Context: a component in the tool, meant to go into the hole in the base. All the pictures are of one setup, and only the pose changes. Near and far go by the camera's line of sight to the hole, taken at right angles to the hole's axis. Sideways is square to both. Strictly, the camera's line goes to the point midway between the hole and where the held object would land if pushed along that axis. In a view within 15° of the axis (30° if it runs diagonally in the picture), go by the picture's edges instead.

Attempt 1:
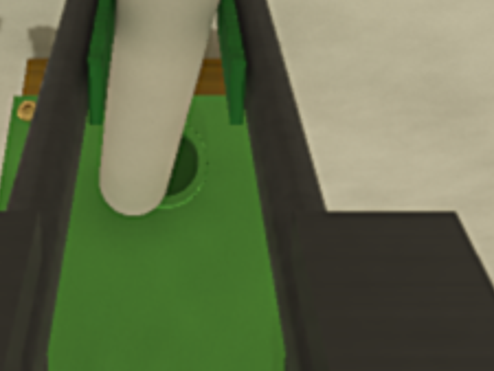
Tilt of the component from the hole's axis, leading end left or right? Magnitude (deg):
left, 6 degrees

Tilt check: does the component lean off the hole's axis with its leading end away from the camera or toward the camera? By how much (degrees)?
0 degrees

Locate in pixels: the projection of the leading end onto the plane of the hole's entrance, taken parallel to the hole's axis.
[133, 182]

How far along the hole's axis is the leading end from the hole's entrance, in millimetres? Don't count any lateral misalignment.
3.1 mm

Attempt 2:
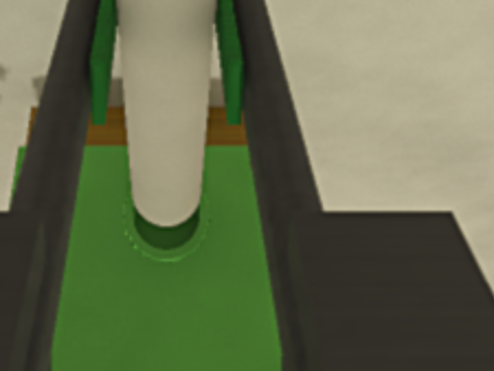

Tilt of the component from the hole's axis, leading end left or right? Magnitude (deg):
0 degrees

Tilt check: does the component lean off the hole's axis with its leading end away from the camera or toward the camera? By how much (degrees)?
0 degrees

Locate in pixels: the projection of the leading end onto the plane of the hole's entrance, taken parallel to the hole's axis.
[166, 212]

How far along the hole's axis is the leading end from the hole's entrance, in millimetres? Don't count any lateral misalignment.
17.7 mm

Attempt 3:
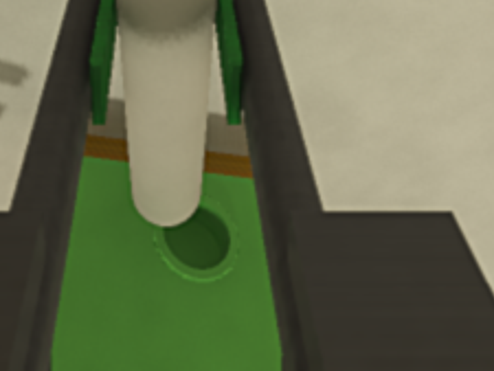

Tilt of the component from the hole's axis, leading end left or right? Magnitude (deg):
right, 8 degrees

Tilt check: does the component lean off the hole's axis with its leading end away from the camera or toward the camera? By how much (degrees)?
away, 17 degrees

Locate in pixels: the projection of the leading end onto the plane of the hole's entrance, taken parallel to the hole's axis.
[155, 215]

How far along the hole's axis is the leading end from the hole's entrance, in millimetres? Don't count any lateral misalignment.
13.4 mm

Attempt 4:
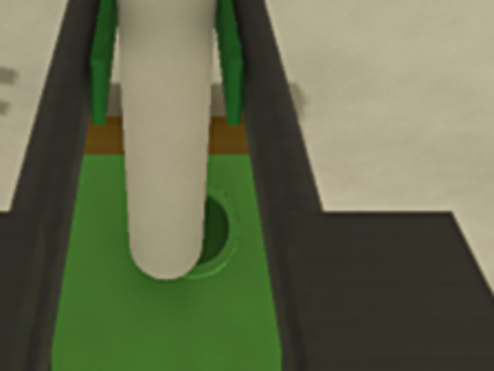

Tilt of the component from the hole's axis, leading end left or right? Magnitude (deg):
0 degrees

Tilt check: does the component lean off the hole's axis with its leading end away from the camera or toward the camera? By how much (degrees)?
toward, 6 degrees

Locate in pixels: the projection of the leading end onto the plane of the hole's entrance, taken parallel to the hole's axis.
[165, 245]

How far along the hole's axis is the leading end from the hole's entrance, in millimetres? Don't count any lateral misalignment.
3.5 mm

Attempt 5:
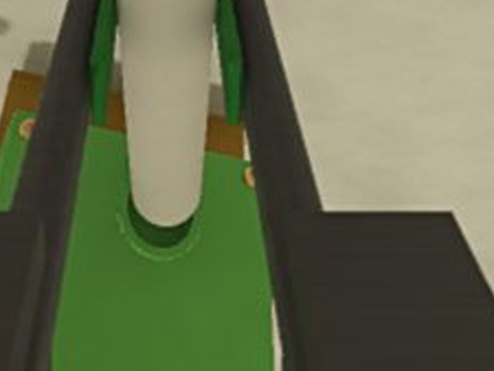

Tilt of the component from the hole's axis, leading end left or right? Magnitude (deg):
right, 18 degrees

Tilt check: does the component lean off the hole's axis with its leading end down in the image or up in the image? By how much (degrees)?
down, 1 degree

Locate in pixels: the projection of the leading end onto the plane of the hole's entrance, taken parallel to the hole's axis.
[154, 202]

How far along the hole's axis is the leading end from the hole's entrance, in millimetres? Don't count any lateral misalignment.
11.1 mm

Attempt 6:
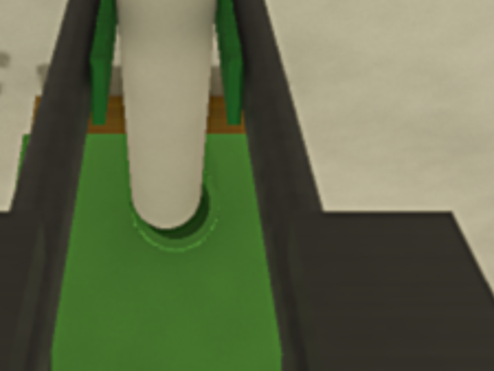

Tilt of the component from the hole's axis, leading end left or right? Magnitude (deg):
0 degrees

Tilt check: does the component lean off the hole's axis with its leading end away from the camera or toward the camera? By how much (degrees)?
0 degrees

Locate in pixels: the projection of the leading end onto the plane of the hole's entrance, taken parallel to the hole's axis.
[166, 204]

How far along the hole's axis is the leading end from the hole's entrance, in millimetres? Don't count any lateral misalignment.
9.6 mm

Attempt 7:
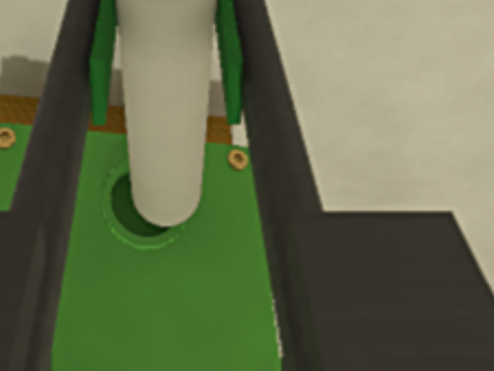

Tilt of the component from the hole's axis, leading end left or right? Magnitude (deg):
right, 9 degrees

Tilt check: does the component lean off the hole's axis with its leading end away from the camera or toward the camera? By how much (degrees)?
away, 11 degrees

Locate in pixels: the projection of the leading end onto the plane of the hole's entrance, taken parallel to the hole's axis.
[161, 201]

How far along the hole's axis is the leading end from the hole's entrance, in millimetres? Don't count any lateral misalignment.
7.0 mm
